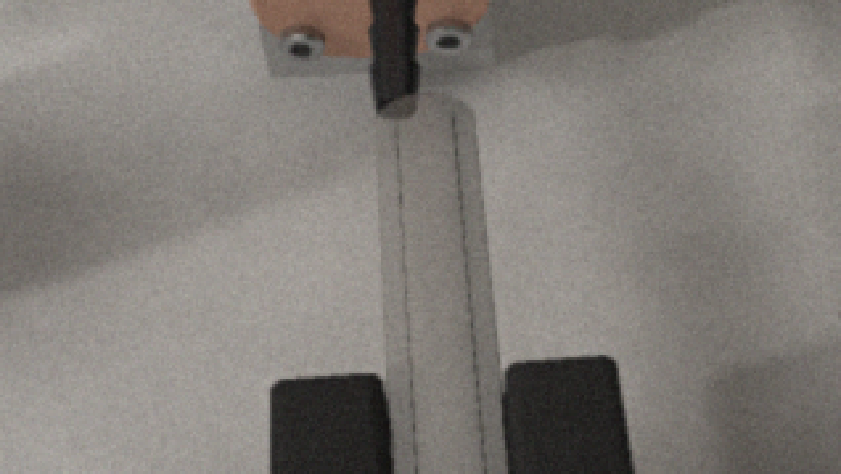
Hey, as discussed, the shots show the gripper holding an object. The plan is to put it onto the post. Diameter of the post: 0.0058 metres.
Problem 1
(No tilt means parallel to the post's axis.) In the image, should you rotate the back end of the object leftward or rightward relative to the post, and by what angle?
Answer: Leftward, 2°
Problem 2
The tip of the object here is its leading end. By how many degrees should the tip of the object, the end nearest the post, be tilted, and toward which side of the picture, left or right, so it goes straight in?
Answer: 2° to the right
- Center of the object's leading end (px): (424,118)
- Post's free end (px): (396,109)
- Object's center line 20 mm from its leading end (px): (438,300)
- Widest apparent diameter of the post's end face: 43 px
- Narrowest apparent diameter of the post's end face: 22 px
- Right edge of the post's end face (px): (417,108)
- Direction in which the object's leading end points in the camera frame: [-0.06, -0.77, 0.64]
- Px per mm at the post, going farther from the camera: 5.0
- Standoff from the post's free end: 1.2 mm
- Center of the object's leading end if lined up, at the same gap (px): (396,119)
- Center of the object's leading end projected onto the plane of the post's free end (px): (424,108)
